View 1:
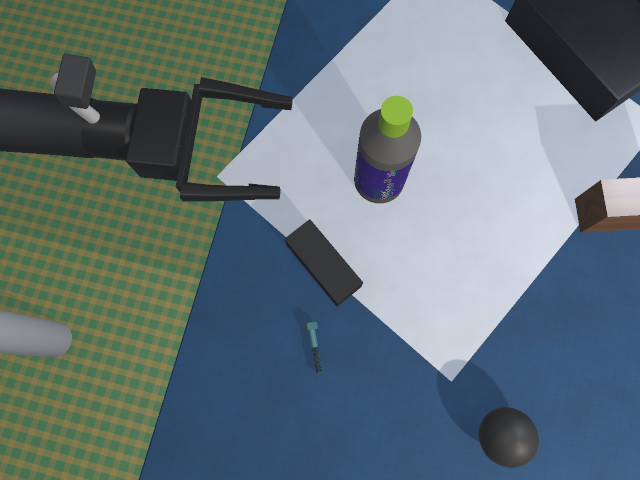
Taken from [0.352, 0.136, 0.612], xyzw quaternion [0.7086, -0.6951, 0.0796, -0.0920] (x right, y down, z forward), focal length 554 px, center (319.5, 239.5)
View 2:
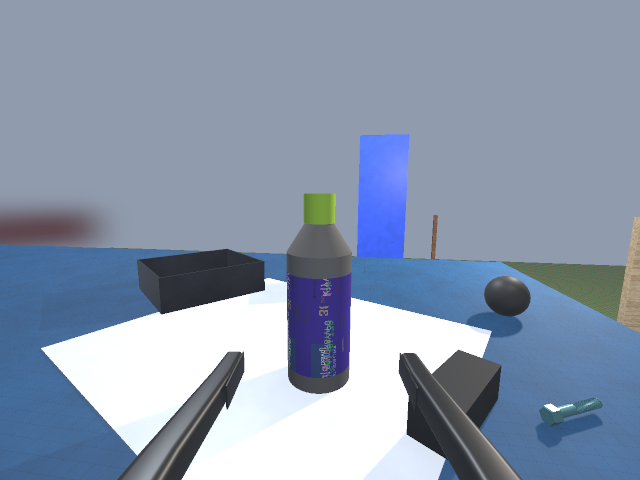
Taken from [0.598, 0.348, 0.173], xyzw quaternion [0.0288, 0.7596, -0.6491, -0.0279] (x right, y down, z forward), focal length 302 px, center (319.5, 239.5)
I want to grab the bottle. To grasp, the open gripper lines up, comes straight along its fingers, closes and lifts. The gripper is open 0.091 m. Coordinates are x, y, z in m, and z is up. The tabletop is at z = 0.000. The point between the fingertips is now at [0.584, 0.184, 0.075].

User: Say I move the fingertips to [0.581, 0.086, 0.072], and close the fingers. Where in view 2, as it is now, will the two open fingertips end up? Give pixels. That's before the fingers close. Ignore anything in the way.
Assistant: [265, 304] and [365, 305]

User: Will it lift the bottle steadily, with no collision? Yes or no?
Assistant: Yes

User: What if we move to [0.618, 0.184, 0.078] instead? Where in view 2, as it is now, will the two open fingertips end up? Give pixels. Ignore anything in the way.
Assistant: [184, 358] and [341, 360]
